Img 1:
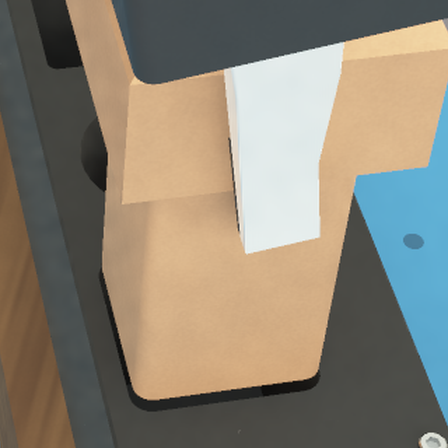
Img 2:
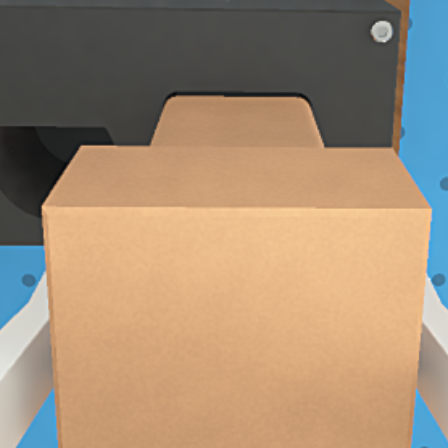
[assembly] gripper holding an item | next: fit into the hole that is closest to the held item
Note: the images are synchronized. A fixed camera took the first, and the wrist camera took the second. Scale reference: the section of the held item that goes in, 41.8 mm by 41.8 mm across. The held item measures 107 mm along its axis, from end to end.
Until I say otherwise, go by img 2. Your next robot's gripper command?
It's lined up and straight, so slide it straight in.
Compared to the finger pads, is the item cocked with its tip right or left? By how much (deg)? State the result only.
Left, 0.2°
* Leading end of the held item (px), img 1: [207, 314]
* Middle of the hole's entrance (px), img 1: [206, 323]
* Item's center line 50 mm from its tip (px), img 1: [226, 163]
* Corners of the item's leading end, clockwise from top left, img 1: [98, 254], [273, 232], [323, 376], [136, 402]
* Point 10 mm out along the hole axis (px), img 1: [210, 295]
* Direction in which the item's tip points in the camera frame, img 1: [0.00, 0.72, 0.69]
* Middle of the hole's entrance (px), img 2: [237, 163]
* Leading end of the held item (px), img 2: [236, 166]
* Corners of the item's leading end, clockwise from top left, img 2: [163, 96], [311, 97], [306, 233], [166, 233]
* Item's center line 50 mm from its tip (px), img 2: [236, 236]
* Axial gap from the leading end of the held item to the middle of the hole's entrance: 3.4 mm
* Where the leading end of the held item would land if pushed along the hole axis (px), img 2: [237, 163]
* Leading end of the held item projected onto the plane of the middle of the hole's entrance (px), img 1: [206, 323]
